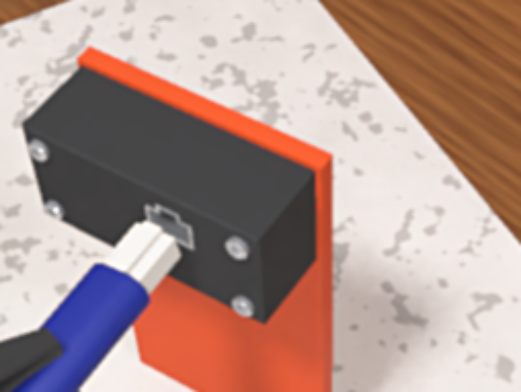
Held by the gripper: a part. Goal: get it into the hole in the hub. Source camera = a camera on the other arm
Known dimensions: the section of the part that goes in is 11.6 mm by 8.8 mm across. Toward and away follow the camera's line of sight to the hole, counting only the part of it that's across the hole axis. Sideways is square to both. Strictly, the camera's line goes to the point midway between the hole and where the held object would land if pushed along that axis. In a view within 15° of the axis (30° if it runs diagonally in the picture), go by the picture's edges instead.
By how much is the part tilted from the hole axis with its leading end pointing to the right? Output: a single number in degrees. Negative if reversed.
-1

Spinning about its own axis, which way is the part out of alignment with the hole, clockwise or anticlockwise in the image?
It's out anticlockwise.
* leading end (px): [159, 238]
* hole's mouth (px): [169, 227]

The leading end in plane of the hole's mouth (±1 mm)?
no
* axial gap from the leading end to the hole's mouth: 4.4 mm
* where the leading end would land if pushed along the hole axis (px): [169, 227]
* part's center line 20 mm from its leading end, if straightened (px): [109, 295]
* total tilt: 3 deg
